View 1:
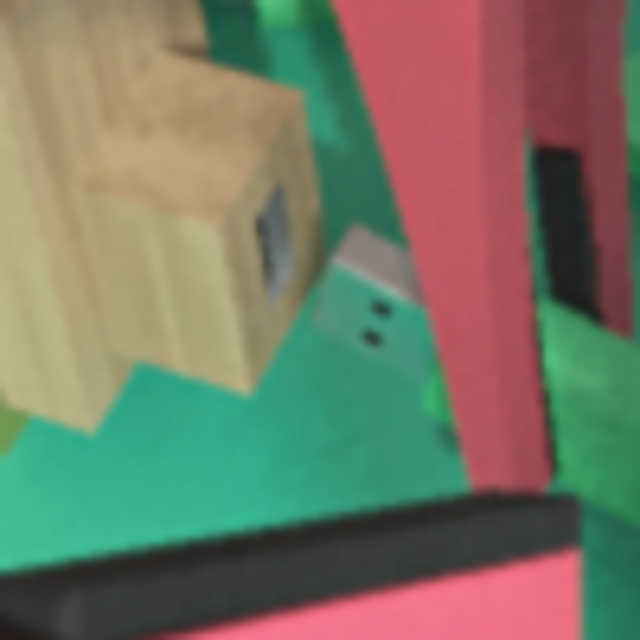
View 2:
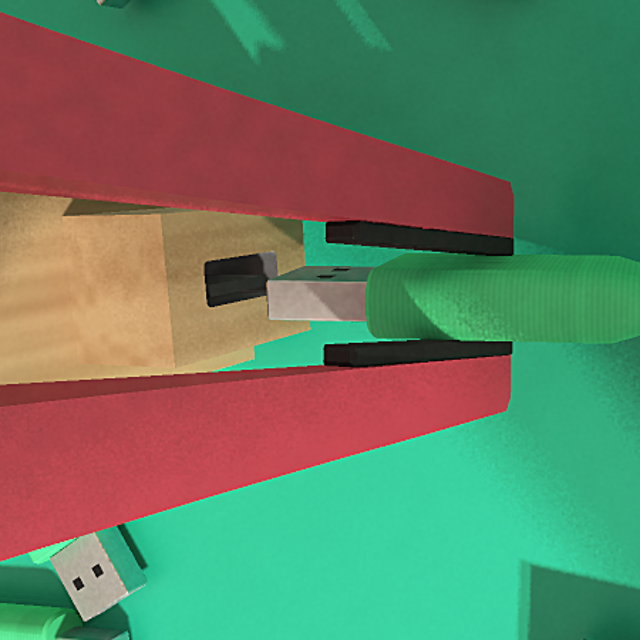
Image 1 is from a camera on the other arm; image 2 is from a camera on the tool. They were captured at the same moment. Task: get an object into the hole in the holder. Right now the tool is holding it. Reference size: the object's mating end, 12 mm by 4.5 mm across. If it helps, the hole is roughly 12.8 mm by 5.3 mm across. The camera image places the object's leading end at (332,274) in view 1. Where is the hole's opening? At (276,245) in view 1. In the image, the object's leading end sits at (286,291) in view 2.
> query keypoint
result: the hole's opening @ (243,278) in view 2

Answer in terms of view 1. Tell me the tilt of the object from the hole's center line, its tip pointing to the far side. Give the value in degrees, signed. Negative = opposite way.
-12.1
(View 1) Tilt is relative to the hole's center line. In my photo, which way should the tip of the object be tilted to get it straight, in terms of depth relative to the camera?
Away from the camera
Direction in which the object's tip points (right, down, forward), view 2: [-1.00, -0.02, 0.09]
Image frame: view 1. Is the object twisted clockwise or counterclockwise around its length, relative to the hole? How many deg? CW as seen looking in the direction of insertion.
Counterclockwise, 1.2 deg
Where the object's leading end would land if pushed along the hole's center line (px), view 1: (268,255)
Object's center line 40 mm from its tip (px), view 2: (633,297)
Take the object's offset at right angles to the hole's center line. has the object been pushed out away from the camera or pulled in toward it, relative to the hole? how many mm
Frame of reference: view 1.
pulled in toward the camera, 1.1 mm
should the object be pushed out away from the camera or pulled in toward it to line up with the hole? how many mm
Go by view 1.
pushed out away from the camera, 1.1 mm
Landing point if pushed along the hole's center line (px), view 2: (242,290)
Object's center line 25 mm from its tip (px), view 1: (580,406)
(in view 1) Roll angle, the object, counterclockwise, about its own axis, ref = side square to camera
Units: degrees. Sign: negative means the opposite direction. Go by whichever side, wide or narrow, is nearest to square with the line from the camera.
-30.3
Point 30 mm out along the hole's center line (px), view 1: (585,339)
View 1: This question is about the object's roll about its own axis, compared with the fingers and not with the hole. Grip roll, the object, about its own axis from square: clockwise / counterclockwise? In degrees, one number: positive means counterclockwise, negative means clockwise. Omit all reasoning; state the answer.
9.8
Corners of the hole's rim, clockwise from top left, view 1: (281,178), (296,267), (271,310), (254,221)
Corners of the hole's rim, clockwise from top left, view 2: (203,261), (276,250), (279,292), (207,308)
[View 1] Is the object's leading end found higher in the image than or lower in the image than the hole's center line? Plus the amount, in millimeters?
Lower, 1.0 mm
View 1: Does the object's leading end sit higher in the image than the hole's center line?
No
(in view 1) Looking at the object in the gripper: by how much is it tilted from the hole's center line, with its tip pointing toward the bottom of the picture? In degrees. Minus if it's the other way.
-11.1
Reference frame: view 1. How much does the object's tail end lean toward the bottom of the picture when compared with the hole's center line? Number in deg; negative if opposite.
11.1
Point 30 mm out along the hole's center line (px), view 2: (470,280)
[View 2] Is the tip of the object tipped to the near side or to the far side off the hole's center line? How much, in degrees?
Near side, 16.3 deg
